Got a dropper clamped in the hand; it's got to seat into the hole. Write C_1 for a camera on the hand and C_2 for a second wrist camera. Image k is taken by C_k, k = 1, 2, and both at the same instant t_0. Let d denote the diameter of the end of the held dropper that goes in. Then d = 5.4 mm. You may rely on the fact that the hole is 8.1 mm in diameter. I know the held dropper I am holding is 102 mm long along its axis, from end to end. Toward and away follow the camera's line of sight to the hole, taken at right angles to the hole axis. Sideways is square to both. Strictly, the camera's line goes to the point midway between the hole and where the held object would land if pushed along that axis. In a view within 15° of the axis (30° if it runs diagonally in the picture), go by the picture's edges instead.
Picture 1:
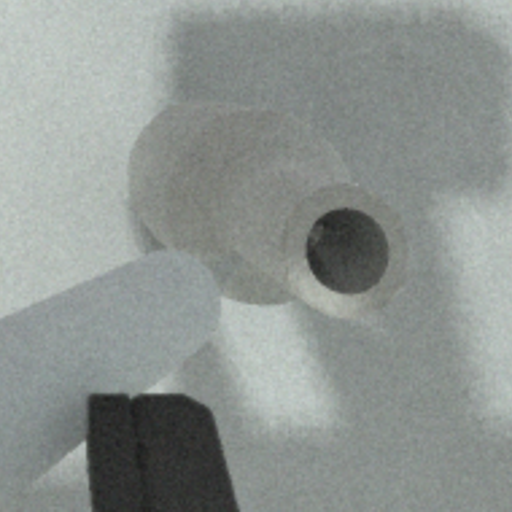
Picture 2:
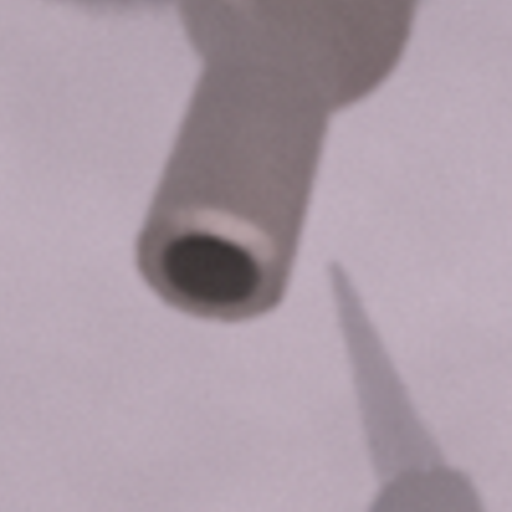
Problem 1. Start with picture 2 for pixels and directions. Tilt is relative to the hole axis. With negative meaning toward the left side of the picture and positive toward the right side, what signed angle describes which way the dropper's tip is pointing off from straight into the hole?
-20°
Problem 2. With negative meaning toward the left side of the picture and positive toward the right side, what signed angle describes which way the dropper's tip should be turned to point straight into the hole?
+20°
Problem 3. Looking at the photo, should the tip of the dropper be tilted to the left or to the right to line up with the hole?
To the right.
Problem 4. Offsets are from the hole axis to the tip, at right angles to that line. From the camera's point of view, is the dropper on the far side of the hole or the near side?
The near side
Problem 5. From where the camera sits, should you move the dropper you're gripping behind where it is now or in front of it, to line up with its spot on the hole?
Behind
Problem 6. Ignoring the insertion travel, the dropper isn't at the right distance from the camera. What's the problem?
It's too close to the camera.
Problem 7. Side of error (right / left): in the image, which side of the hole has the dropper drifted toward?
Right
